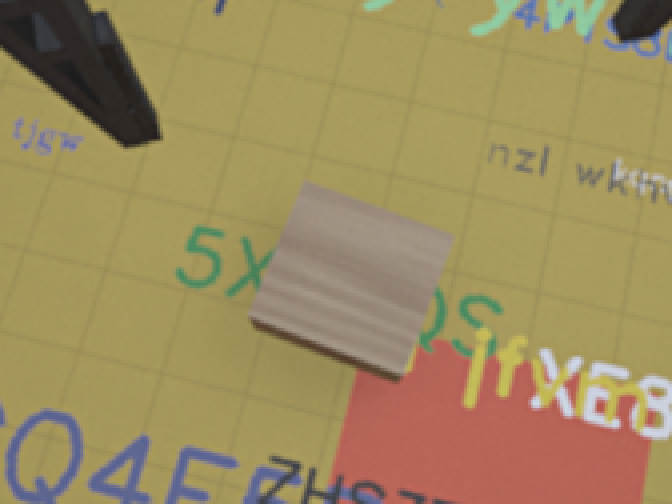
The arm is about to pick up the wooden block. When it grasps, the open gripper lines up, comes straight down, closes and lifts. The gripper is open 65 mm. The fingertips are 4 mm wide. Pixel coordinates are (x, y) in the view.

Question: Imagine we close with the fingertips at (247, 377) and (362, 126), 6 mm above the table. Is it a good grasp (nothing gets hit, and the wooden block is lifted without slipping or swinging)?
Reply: Yes
